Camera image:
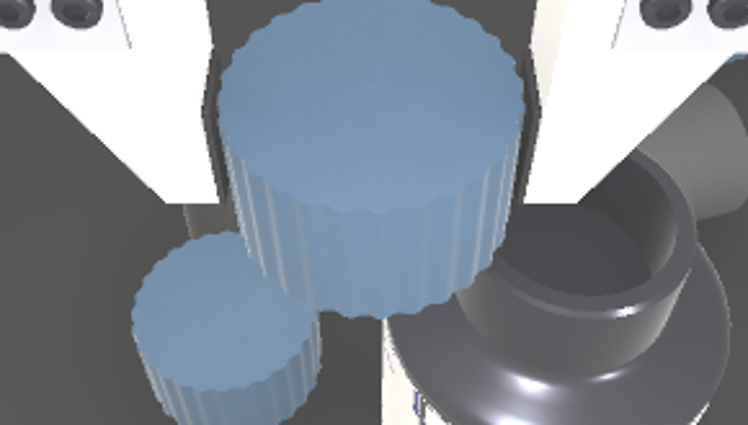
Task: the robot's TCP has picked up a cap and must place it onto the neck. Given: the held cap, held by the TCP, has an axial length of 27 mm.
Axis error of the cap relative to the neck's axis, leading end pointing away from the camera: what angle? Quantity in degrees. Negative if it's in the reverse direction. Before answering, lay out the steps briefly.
Leading end at [373, 201]
20 mm back along its center line: [371, 121]
If it were straight, that would be at [373, 121]
The difference has a component of 0.4 px further from the camera
At about 4.92 px/mm, that's 0.4 / 4.92 = 0.1 mm
Its back end leans asin(0.1 / 20) = 0° that way
Final answer: 0
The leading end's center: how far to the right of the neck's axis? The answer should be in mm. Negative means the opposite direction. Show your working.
Leading end at [373, 201], neck at [577, 212]
Gap along the axis ≈ 0.5 mm
Pushed straight on, it lands at [373, 203]
Its miss has a component of 204.0 px to the left
Scale that way ≈ 6.0 px/mm
Offset = 204.0 / 6.0 = 34.0 mm
Final answer: -34.0
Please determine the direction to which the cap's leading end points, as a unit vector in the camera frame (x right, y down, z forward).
[0.02, 0.67, 0.75]
